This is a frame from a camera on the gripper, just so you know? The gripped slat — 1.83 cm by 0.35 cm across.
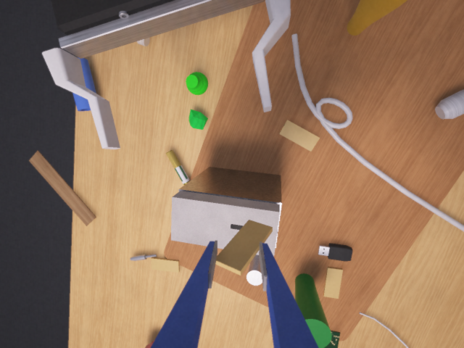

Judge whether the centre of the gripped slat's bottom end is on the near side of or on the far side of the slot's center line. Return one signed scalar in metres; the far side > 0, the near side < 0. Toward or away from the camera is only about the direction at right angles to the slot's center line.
-0.018
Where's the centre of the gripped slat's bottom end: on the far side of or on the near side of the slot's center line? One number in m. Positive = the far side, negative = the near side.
-0.018
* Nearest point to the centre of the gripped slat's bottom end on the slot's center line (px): [237, 242]
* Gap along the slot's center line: 0.024 m
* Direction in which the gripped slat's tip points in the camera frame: [0.55, -0.44, 0.71]
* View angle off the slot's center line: 26°
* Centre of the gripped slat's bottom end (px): [260, 225]
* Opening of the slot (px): [242, 228]
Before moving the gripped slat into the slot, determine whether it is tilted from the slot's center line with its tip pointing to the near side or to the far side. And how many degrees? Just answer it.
Near side, 21°
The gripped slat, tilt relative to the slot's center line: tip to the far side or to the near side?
Near side
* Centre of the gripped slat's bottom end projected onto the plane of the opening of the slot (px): [262, 212]
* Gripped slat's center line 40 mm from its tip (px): [229, 264]
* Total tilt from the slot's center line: 28°
